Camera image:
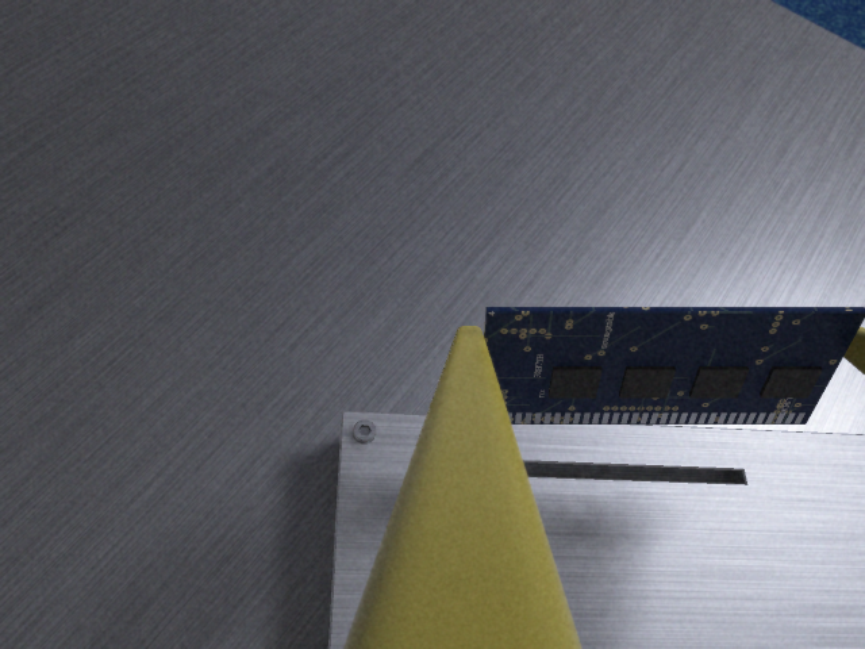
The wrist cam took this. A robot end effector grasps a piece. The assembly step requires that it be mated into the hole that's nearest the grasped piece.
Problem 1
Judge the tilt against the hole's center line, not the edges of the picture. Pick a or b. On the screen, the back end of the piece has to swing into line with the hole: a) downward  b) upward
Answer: a
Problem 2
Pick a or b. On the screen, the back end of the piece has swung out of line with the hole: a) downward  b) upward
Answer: b
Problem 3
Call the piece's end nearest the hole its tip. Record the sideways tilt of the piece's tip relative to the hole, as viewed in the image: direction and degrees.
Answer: Right, 7.2°
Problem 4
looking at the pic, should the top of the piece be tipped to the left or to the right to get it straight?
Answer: right
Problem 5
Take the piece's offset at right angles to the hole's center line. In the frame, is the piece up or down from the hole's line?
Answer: It's up from the line in the frame.
